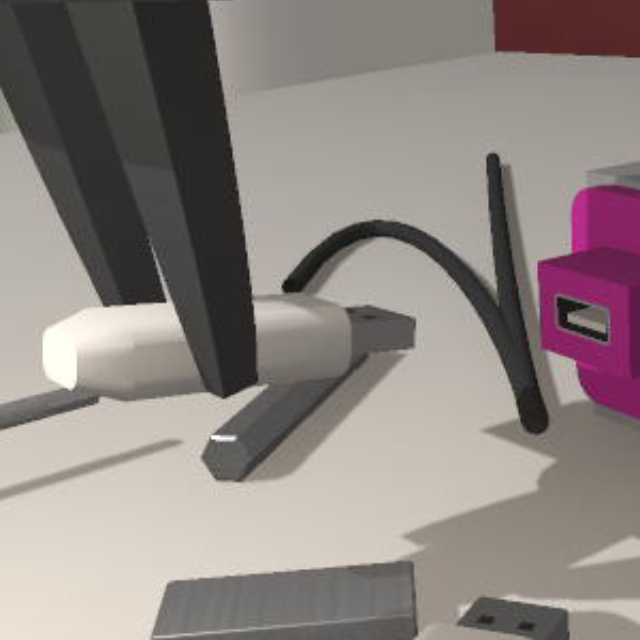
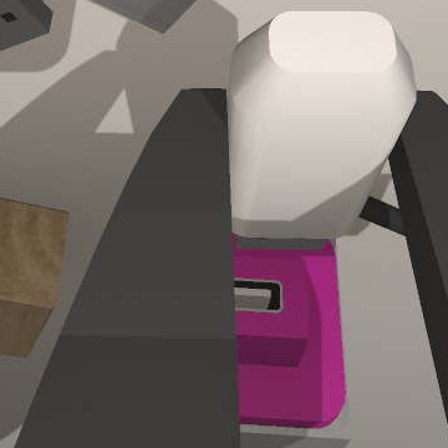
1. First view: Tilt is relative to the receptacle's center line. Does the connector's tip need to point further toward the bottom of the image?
No

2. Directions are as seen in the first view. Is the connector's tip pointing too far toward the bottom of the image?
Yes

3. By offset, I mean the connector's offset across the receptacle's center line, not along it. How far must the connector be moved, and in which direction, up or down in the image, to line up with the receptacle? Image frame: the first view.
6.1 mm down

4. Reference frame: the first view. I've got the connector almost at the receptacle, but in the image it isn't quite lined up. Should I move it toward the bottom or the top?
bottom

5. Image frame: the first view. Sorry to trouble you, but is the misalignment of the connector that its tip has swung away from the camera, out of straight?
Yes

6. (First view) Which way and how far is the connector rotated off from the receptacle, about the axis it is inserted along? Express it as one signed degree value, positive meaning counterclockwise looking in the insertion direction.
+2°

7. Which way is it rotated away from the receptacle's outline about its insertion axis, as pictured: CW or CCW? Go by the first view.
CCW

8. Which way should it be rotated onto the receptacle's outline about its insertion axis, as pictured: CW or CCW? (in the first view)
CW
